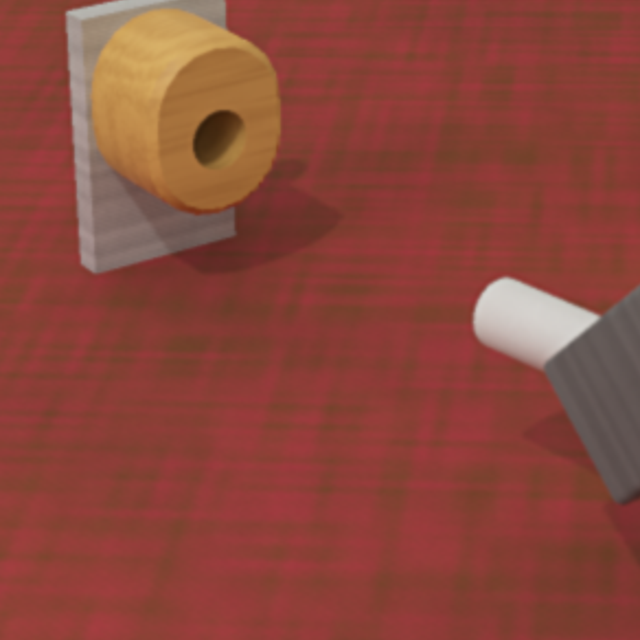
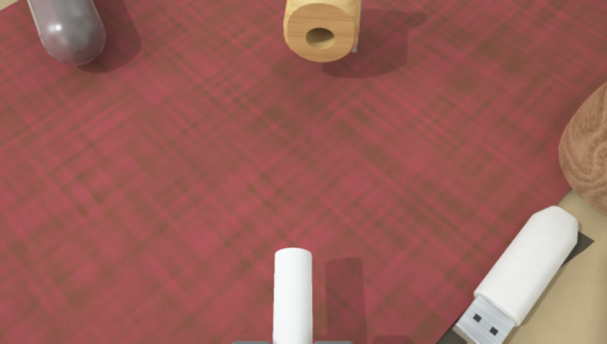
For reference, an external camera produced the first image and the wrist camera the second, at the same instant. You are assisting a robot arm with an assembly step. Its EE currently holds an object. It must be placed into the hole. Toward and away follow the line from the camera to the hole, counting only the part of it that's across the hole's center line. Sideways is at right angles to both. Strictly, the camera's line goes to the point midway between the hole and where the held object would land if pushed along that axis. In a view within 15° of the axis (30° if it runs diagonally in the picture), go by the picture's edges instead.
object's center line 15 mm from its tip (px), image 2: (292, 312)
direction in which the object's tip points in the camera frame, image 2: [0.00, -0.86, 0.51]
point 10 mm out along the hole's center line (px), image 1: (253, 158)
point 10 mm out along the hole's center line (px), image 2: (317, 61)
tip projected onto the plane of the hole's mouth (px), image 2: (319, 42)
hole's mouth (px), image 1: (219, 139)

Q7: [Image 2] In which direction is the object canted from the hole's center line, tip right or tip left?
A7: left
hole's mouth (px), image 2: (320, 38)

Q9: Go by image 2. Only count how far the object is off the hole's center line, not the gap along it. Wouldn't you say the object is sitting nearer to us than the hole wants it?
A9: No

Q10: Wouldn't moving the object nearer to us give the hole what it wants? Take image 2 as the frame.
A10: Yes
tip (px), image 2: (293, 255)
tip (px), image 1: (500, 312)
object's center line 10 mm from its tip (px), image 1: (552, 335)
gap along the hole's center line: 74 mm
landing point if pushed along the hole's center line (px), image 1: (218, 152)

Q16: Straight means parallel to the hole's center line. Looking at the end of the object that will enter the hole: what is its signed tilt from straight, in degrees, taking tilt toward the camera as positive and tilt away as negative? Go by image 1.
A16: 4.6°

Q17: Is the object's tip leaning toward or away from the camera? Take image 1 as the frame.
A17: It's leaning toward the camera.
